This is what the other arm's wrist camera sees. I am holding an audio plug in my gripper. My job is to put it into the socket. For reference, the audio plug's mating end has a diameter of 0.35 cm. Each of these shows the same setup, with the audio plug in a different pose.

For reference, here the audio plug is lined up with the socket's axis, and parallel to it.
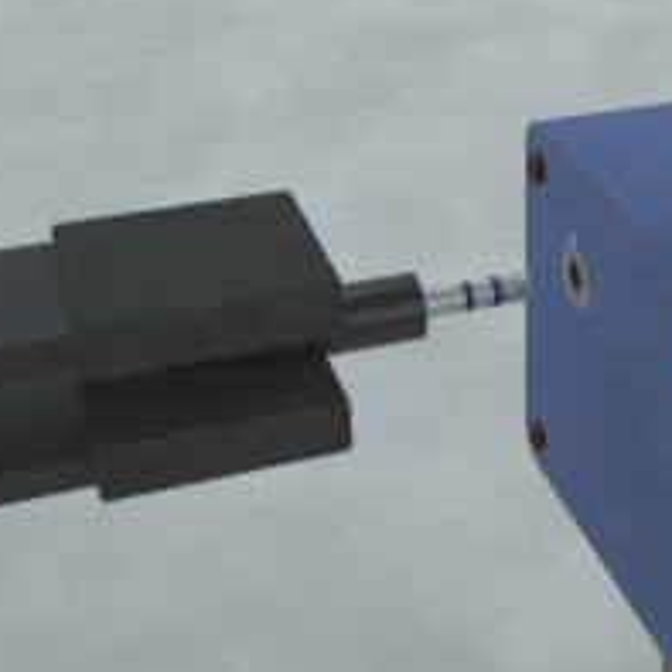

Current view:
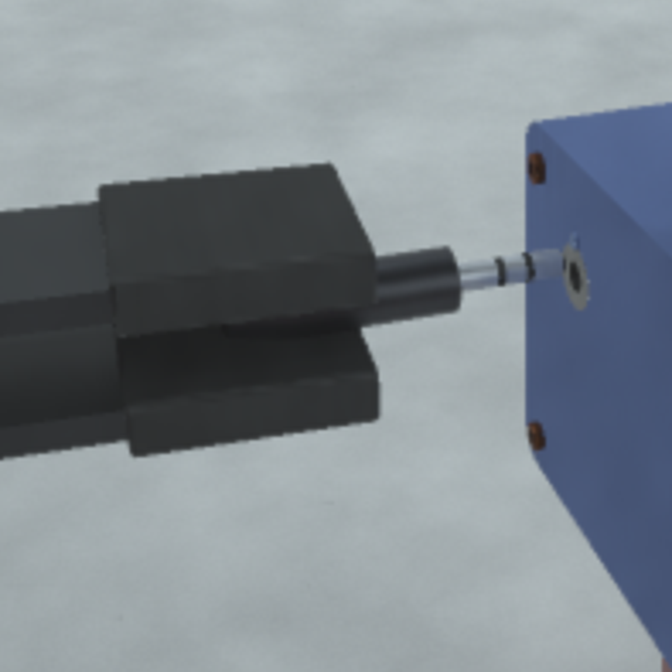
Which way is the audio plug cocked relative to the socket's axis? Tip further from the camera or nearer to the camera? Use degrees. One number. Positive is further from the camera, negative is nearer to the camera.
1
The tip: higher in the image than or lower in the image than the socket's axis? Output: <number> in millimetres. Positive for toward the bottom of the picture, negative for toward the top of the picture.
-2.0
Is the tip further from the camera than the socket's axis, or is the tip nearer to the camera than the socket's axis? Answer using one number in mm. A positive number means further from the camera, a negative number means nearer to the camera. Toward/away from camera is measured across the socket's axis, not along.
0.8
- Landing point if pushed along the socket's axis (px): (570, 260)

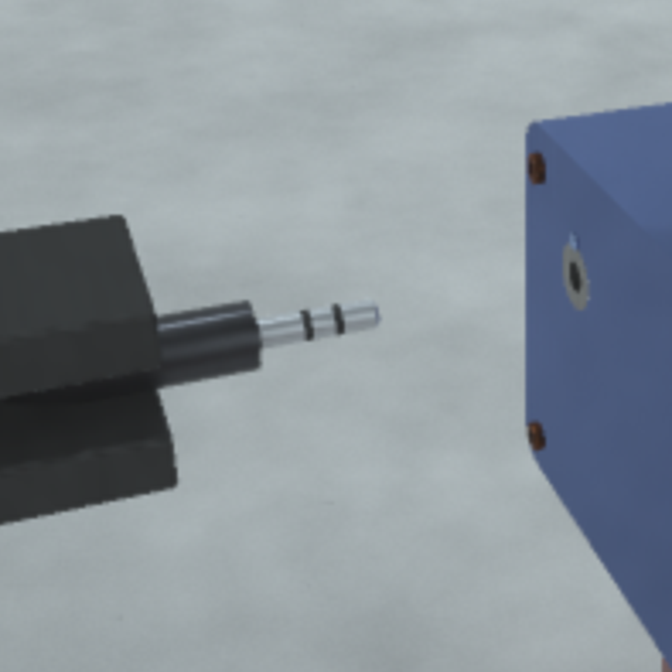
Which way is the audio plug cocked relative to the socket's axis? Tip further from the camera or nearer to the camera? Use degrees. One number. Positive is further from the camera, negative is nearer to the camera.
0
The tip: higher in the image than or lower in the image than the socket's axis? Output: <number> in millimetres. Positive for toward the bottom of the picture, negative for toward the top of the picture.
0.0
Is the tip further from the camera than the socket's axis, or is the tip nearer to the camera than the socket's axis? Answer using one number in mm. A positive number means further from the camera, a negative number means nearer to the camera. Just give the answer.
0.0
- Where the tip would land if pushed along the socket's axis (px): (575, 276)

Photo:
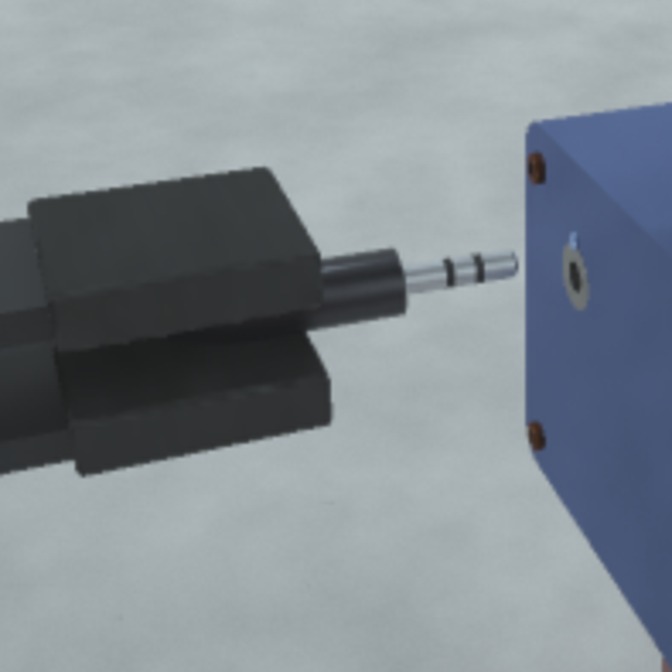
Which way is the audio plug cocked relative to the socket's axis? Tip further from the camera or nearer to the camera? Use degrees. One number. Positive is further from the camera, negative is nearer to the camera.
-2
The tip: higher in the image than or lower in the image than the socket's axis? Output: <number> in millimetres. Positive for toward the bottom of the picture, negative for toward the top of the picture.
-2.9
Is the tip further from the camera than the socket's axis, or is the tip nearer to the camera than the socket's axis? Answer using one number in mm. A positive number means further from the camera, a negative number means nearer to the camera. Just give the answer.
-1.5
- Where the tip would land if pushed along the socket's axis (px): (575, 252)

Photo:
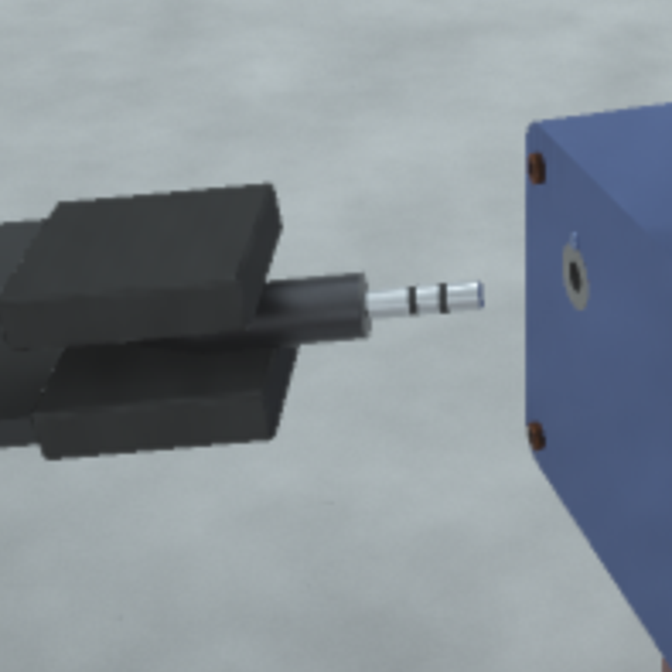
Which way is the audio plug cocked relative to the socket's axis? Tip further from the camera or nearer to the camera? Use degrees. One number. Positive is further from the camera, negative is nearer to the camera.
-21
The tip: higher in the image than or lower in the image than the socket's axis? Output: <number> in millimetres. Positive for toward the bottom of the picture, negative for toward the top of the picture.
0.2
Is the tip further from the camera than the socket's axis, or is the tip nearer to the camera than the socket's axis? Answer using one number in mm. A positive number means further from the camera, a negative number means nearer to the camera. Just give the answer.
0.0
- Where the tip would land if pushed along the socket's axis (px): (575, 278)

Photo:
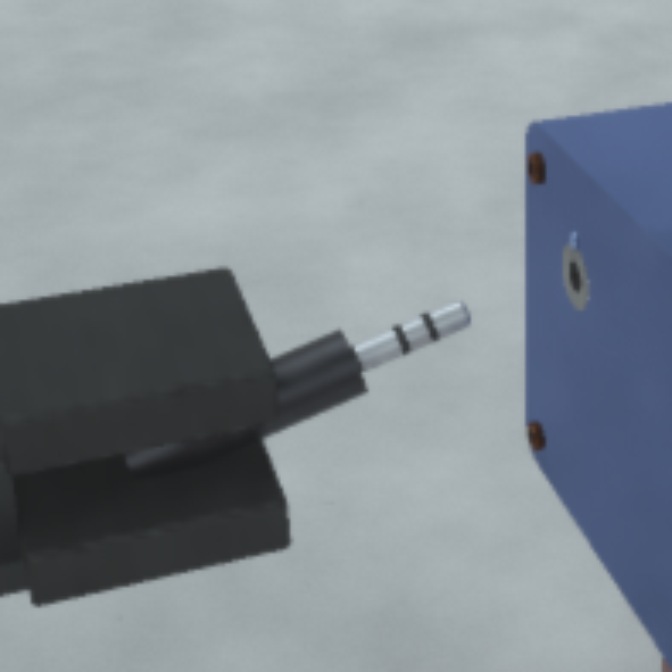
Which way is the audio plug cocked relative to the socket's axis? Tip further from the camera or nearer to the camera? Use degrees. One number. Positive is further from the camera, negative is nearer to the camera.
-6
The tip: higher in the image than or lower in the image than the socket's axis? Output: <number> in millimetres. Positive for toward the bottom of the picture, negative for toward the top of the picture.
1.7
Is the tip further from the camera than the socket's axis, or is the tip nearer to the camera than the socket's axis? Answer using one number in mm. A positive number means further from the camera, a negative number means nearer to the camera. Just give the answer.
-2.2
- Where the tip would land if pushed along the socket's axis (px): (584, 289)

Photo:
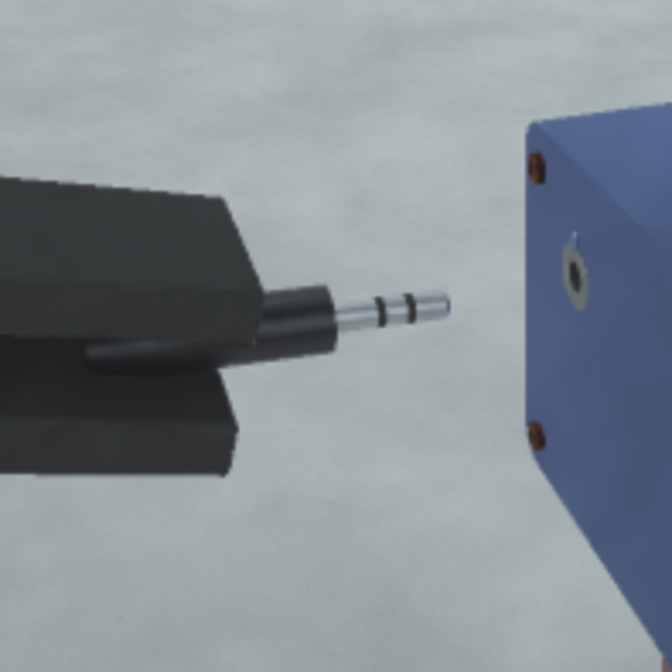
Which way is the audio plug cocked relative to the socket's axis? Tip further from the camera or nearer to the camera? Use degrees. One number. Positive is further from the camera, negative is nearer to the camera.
2
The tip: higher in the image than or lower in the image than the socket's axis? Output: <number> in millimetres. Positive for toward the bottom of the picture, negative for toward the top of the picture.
0.4
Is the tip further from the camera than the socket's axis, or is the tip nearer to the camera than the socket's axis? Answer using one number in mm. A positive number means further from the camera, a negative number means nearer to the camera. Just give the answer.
1.1
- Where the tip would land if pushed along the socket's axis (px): (573, 281)

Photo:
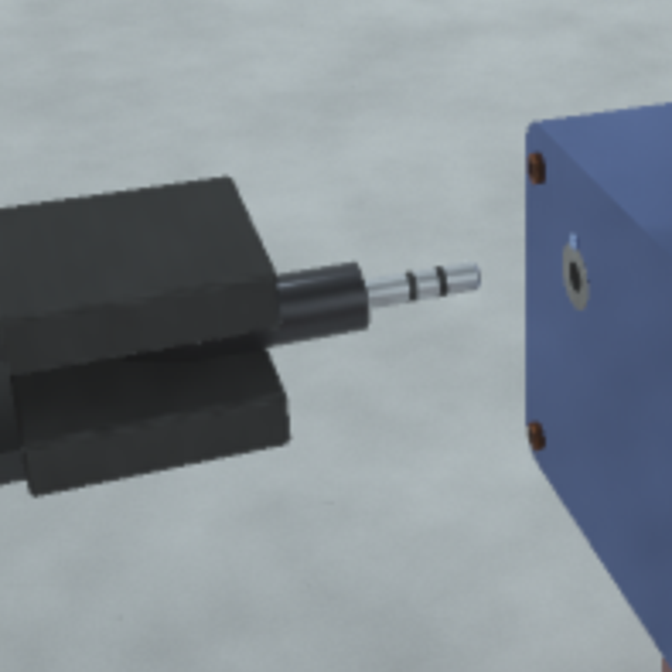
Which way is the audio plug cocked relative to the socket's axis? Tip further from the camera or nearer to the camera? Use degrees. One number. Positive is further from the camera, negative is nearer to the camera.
0
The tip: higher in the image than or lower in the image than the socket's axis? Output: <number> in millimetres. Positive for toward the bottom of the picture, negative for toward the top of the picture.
-2.2
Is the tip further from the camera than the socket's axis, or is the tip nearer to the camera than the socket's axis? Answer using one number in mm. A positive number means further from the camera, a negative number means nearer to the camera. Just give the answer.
-1.3
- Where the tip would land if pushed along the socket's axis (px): (575, 257)
